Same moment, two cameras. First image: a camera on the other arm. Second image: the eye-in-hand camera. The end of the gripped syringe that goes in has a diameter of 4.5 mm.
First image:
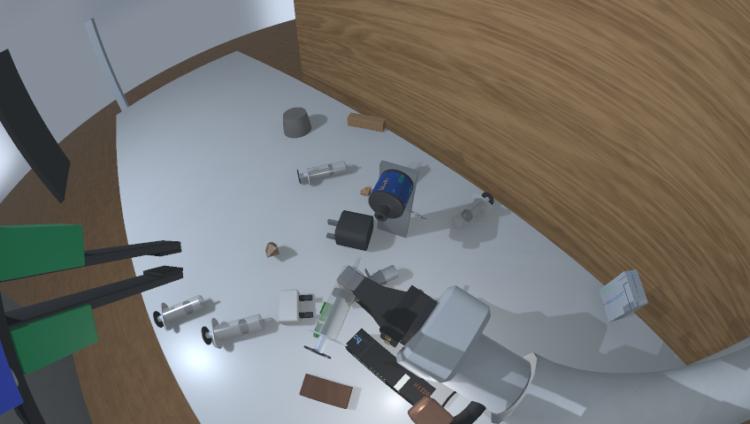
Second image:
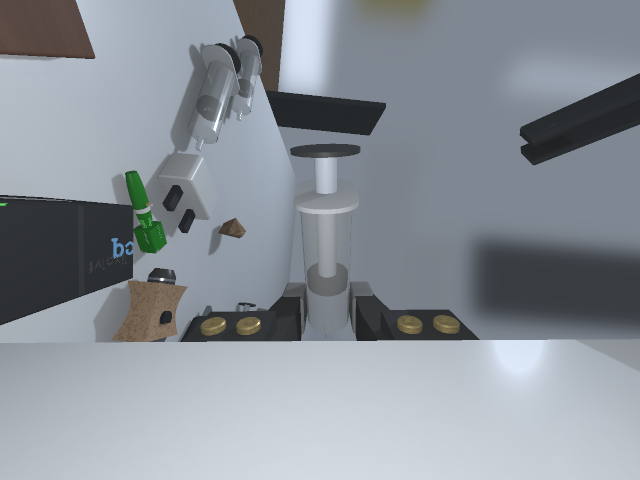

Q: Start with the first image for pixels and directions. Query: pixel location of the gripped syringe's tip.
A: (359, 257)
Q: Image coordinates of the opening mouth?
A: (380, 217)
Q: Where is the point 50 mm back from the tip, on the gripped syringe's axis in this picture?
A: (336, 308)
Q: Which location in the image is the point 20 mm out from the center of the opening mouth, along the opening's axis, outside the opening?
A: (373, 232)
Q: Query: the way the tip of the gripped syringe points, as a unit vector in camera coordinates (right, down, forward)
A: [0.36, -0.80, 0.47]
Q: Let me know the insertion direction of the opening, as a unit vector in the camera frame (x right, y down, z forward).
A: [0.36, -0.73, 0.57]
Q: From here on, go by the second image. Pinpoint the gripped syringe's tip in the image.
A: (328, 336)
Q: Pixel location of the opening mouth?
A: (310, 397)
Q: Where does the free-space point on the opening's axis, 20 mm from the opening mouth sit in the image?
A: (312, 377)
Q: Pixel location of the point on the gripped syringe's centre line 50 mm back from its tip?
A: (327, 253)
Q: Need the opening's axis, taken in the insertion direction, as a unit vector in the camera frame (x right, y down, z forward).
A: [-0.09, 0.89, 0.45]
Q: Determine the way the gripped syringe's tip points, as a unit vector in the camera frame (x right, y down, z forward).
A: [0.03, 0.89, 0.46]
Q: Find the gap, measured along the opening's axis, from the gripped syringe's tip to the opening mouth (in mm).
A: 52.9 mm
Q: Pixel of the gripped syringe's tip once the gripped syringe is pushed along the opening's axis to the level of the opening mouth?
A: (319, 397)
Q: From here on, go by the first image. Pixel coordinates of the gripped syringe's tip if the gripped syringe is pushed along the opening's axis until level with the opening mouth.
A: (380, 213)
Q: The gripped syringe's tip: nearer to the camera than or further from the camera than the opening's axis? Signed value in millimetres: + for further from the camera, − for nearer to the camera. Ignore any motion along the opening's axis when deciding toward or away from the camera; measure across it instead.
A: -5.4
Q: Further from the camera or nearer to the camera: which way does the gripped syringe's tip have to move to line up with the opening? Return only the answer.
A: Further
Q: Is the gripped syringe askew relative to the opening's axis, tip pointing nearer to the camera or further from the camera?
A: Nearer
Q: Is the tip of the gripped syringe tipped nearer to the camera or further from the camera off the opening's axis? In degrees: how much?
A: Nearer, 6.6°
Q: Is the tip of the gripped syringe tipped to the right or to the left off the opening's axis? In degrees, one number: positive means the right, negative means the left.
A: -1.9
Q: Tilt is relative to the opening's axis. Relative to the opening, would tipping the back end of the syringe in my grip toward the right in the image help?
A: No
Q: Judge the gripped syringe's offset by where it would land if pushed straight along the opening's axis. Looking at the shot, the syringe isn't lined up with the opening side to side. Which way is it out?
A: Left
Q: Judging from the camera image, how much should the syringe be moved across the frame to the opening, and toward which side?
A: 1.7 mm toward the right
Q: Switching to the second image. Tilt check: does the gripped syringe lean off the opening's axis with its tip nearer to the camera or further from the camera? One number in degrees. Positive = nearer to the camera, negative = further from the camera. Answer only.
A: -1.0
